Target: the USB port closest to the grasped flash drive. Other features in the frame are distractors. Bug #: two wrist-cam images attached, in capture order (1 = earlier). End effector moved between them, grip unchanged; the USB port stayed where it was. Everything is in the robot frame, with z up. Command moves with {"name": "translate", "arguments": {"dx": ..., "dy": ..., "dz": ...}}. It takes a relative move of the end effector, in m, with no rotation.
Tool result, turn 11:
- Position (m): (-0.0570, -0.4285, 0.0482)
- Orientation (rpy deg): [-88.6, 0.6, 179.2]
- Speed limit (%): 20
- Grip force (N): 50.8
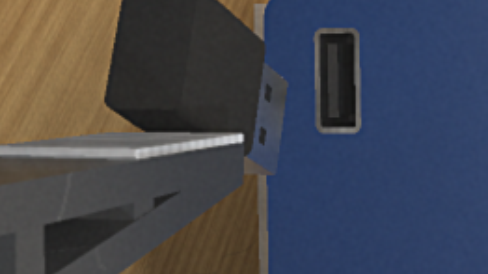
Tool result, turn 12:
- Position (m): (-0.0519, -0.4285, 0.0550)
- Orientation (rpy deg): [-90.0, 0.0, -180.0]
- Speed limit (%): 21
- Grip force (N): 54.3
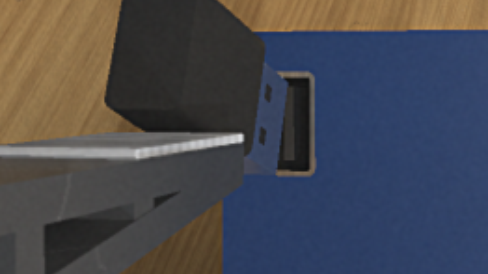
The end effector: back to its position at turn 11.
{"name": "translate", "arguments": {"dx": -0.0051, "dy": 0.0000, "dz": -0.0068}}

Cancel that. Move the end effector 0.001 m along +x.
{"name": "translate", "arguments": {"dx": 0.0010, "dy": 0.0000, "dz": 0.0000}}
